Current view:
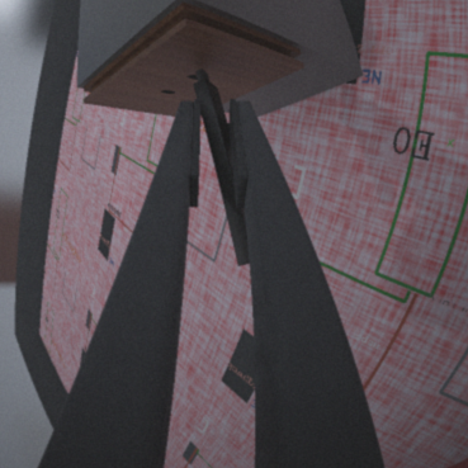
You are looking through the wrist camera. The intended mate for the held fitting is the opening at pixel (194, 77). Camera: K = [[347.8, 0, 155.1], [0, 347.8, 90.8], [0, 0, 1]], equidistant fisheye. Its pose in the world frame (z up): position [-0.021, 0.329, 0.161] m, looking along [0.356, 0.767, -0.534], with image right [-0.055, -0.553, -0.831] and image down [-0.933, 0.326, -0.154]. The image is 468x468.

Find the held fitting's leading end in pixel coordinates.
(201, 72)
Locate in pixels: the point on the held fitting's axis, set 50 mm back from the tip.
(242, 223)
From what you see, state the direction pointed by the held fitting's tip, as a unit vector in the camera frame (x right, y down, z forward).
[-0.17, -0.85, 0.50]
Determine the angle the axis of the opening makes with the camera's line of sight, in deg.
67.4°
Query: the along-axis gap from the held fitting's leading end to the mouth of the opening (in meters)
0.001 m
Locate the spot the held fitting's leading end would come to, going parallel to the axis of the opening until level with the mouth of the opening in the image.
(201, 69)
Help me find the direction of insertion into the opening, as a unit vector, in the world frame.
[1.00, 0.00, 0.00]
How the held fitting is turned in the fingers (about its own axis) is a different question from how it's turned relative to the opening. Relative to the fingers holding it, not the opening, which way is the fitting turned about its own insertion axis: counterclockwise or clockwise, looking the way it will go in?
Counterclockwise
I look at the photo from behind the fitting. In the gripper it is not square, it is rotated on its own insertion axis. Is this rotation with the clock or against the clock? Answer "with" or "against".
against
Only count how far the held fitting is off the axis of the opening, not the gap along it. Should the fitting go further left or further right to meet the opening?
left
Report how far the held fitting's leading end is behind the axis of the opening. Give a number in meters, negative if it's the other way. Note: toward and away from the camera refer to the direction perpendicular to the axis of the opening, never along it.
-0.006
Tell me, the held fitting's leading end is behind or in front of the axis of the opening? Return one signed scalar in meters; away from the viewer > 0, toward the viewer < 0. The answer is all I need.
-0.006
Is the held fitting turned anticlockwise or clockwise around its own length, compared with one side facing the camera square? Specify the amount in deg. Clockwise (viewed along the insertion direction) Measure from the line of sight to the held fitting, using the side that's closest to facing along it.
Can't tell exactly from this view: somewhere between 1.0° anticlockwise and 36.0° anticlockwise. A closer look or another angle would help.
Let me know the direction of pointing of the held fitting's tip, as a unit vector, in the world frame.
[0.98, 0.20, 0.01]
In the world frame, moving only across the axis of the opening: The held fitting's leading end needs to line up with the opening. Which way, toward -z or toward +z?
-z
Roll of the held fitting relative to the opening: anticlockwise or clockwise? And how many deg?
Can't tell exactly from this view: probably between 30.0° clockwise and 6.0° anticlockwise. A closer look or another angle would help.
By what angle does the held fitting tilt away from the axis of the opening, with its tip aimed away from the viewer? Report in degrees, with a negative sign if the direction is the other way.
8.3
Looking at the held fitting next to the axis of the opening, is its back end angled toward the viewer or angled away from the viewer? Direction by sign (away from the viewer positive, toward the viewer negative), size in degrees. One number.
-8.3
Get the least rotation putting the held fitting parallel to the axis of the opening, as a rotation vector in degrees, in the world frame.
[0, 0, -12]
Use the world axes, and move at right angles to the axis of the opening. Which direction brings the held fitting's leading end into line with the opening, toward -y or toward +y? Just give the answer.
+y
